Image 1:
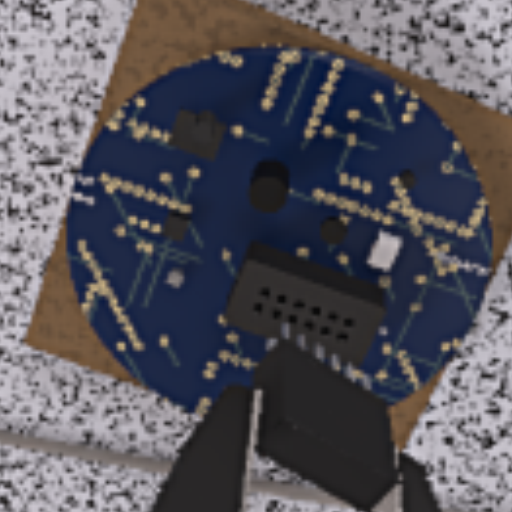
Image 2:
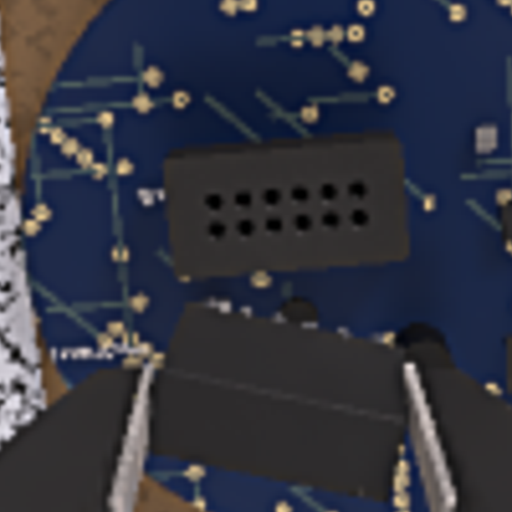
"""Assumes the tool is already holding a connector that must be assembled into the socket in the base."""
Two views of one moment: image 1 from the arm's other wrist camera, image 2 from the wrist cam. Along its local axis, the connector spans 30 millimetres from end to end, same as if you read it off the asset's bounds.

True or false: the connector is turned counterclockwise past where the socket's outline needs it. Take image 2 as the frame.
False
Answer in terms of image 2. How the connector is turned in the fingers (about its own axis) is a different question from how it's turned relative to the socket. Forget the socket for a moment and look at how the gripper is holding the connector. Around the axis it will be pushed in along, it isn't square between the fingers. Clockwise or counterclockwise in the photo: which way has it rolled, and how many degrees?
clockwise, 11.3 degrees
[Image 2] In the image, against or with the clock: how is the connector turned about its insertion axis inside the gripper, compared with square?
with the clock
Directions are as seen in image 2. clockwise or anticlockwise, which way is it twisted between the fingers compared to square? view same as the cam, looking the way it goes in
clockwise
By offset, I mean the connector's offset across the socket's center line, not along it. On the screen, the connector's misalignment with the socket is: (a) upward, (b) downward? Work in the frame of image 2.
(b) downward
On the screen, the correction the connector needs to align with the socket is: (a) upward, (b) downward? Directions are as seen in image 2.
(a) upward
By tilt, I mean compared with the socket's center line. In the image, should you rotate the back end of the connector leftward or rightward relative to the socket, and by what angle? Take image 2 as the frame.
Rightward, 3.5°
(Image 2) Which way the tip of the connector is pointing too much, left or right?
It points too much to the right.
